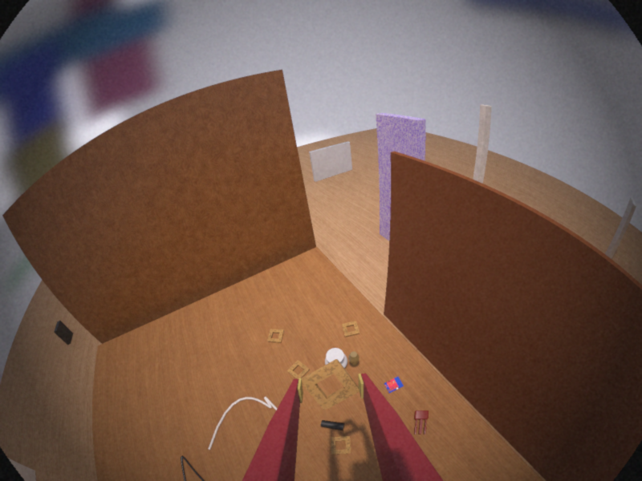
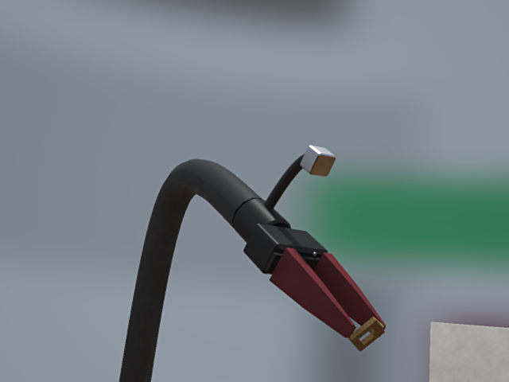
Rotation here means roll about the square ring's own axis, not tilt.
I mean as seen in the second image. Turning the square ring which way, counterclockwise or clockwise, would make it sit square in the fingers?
Counterclockwise
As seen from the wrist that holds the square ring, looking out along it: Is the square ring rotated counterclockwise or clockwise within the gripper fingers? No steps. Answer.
Counterclockwise
